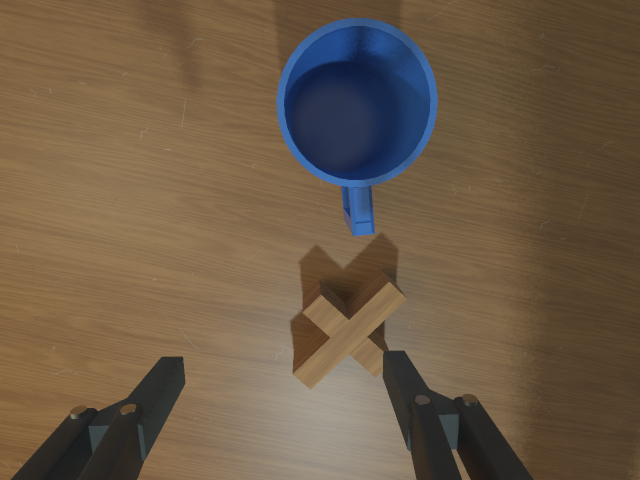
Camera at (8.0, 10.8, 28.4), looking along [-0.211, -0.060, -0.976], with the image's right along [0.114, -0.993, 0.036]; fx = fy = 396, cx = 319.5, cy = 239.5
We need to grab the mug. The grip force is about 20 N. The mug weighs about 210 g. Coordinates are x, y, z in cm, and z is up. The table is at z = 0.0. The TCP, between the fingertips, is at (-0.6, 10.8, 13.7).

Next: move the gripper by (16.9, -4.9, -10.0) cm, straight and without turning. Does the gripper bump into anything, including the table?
Yes.
